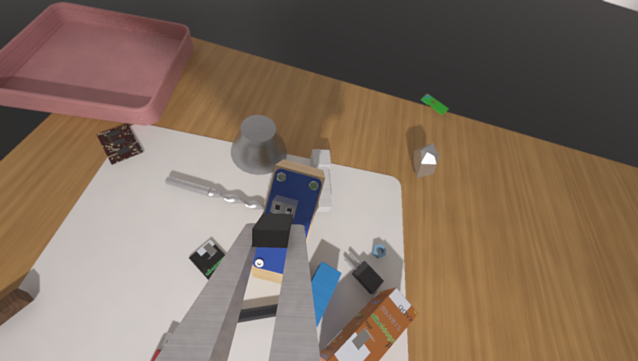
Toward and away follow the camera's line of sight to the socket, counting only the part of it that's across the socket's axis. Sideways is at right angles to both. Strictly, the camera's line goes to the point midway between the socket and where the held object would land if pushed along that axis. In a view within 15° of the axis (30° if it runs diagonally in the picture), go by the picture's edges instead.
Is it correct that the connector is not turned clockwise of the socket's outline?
Yes
